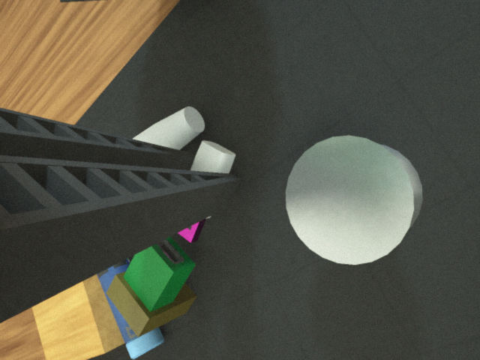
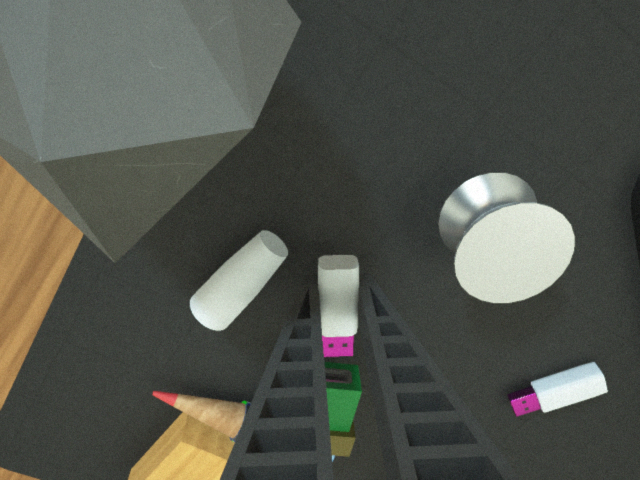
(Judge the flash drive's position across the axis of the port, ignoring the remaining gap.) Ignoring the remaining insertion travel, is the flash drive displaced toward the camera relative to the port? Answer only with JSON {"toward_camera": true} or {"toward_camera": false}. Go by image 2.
{"toward_camera": false}
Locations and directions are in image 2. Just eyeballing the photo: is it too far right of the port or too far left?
It's too far left.
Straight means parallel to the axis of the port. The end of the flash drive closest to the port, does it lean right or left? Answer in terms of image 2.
It leans right.
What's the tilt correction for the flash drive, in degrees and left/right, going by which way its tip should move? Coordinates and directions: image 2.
11° left
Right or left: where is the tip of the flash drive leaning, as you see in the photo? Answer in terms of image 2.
right
